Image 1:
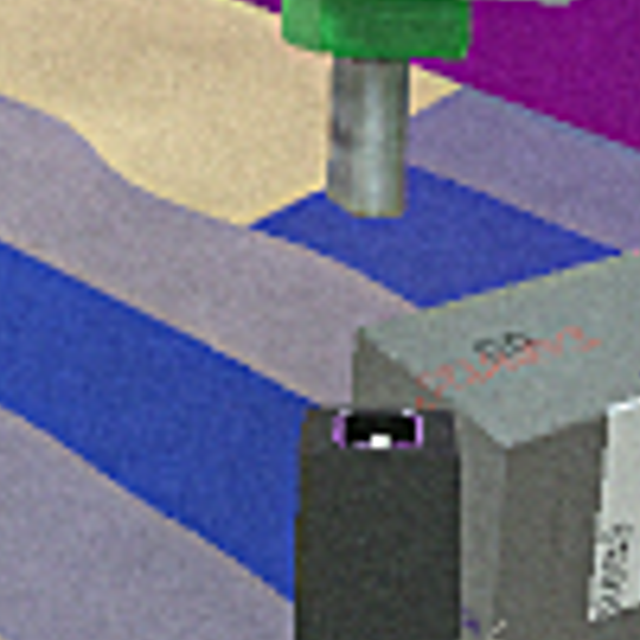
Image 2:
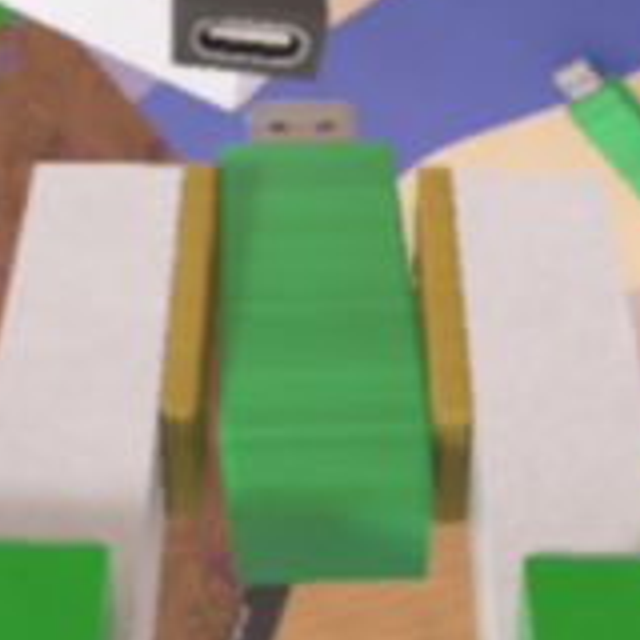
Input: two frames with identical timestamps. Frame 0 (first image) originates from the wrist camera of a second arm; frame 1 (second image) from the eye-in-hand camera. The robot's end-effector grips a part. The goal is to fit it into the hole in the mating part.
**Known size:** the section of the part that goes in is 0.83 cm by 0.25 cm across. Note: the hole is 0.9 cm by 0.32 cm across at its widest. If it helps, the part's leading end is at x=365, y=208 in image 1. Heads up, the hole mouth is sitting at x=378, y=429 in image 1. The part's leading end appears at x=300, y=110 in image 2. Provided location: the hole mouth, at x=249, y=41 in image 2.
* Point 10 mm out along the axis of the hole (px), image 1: x=380, y=195
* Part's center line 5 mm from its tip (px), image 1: x=368, y=96
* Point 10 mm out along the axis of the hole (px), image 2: x=256, y=120
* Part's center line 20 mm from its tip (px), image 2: x=314, y=310
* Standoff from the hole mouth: 0.0092 m
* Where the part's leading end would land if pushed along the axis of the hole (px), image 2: x=291, y=39
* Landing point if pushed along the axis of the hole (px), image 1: x=363, y=417

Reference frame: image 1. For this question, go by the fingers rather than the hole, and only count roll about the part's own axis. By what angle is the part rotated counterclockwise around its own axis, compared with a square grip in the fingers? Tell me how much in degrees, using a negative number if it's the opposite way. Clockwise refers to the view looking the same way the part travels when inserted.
0

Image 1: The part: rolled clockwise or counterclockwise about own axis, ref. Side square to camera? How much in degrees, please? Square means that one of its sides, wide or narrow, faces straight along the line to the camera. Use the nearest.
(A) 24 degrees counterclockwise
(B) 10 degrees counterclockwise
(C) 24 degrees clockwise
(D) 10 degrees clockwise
B

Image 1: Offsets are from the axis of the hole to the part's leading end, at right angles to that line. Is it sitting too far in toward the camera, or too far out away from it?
Too far out away from it

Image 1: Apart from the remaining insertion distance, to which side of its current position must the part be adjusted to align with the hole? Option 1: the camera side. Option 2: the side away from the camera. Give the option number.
1

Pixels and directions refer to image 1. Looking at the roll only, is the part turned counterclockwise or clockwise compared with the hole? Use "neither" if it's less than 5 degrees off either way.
Counterclockwise

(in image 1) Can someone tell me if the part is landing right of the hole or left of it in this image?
It's landing left of it.

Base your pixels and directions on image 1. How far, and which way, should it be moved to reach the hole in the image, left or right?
0.7 mm right

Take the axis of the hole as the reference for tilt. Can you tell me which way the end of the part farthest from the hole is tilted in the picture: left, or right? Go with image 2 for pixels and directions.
Left

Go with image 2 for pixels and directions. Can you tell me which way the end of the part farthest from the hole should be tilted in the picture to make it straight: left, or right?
Right
